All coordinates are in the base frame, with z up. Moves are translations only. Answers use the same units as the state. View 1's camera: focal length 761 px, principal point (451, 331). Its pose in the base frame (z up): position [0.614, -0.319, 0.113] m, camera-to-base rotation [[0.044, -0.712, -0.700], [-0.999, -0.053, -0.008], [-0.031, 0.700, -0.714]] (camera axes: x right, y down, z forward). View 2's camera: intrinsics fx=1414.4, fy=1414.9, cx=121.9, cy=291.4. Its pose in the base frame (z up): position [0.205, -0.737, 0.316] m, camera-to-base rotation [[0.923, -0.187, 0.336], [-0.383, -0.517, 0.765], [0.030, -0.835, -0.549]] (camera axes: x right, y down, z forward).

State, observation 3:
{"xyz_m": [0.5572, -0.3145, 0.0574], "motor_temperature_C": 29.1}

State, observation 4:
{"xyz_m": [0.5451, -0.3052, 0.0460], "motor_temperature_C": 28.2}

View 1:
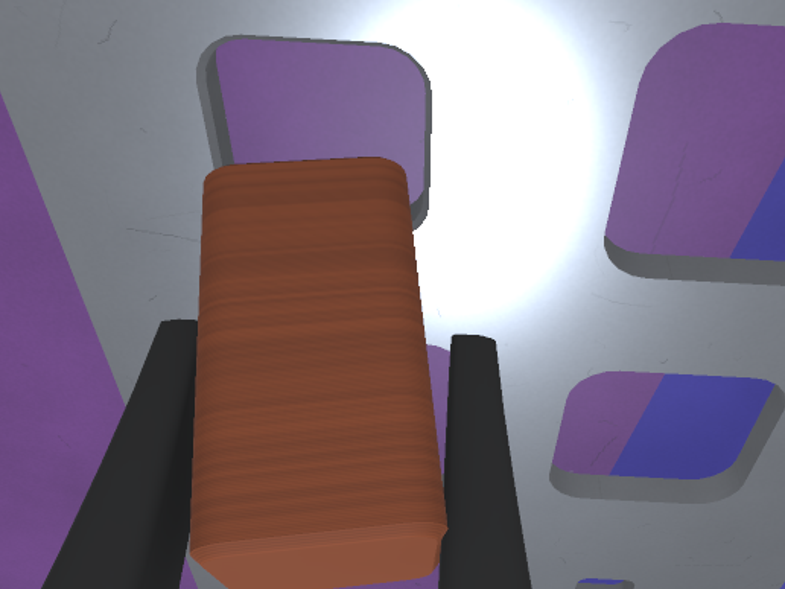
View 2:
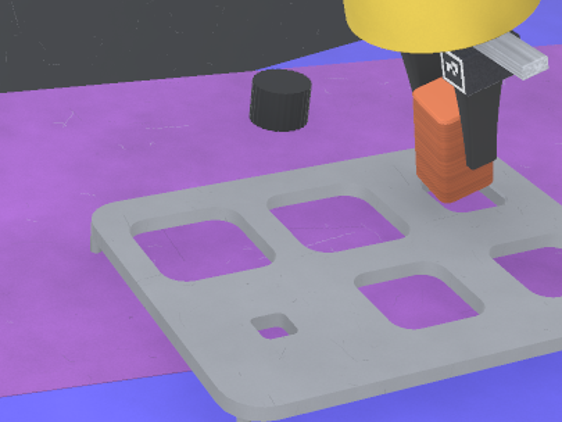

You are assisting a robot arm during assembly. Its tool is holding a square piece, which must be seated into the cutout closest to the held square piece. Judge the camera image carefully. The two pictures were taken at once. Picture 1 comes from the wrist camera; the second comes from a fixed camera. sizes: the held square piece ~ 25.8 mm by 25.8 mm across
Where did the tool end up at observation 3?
[0.5572, -0.3145, 0.0574]
